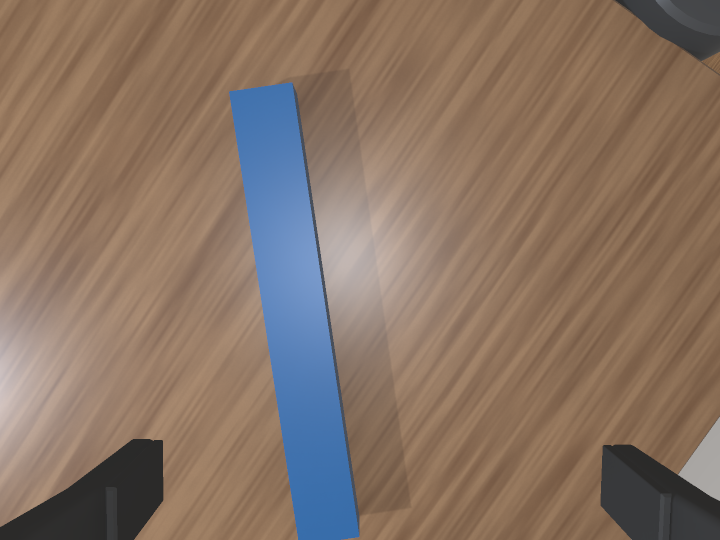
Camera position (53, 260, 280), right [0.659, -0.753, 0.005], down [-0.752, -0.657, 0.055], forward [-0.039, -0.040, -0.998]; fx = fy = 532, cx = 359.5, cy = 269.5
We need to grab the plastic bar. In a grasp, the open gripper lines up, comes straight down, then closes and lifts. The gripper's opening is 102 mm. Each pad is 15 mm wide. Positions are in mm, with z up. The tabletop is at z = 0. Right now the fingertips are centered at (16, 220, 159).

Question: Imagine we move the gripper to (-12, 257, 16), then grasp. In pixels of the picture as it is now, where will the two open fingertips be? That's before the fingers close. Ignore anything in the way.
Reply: (174, 341) and (378, 343)

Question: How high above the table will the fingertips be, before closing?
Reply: 16 mm

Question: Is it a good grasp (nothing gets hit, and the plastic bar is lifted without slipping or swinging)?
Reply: Yes.
